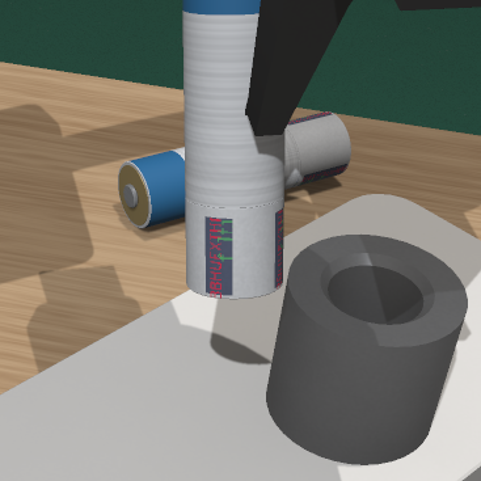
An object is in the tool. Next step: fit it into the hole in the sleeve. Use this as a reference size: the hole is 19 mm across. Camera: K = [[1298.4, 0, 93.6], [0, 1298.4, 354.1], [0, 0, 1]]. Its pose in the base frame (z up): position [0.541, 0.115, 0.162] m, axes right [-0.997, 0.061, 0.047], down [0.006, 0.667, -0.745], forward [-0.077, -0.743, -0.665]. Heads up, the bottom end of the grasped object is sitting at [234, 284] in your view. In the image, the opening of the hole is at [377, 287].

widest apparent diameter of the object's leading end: 96 px
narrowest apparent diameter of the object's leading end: 31 px
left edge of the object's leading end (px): [186, 282]
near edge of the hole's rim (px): [373, 317]
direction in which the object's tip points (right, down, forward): [0.04, 0.93, 0.38]
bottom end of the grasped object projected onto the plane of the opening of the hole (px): [231, 303]
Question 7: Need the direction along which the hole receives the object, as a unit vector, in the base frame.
[0.00, 0.00, -1.00]
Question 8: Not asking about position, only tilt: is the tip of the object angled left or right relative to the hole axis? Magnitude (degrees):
right, 9°
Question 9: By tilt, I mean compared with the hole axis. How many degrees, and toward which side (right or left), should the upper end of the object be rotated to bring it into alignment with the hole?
9° to the right
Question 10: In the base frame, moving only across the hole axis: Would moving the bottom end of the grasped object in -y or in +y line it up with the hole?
-y
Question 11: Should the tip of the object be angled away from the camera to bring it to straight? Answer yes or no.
yes
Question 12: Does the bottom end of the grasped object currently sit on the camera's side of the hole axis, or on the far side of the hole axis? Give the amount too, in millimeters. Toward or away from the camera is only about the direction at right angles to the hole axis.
camera's side, 14 mm
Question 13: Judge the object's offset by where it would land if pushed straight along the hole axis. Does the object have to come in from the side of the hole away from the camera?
No
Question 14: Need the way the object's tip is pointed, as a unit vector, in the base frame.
[-0.06, 0.34, -0.94]
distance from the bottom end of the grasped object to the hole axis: 30 mm
